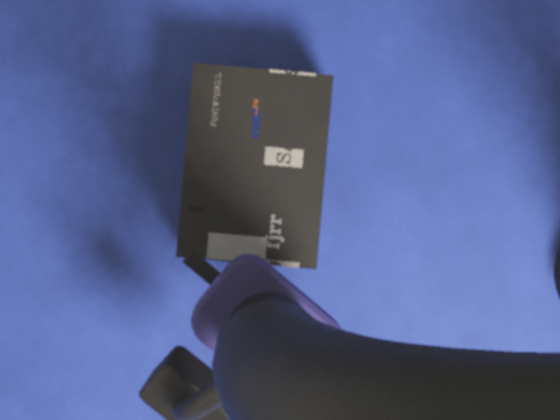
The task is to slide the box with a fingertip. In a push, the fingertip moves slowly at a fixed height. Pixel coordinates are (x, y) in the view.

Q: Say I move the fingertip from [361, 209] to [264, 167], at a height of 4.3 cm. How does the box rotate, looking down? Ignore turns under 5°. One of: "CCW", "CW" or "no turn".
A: no turn
